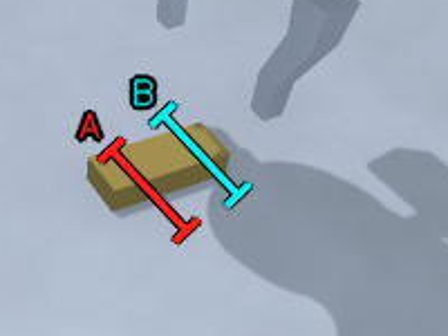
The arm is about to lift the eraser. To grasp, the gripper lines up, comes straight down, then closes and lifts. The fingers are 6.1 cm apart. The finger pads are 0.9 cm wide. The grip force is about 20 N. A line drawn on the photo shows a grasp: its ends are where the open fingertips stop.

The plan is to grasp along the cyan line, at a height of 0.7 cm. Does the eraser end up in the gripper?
Yes.
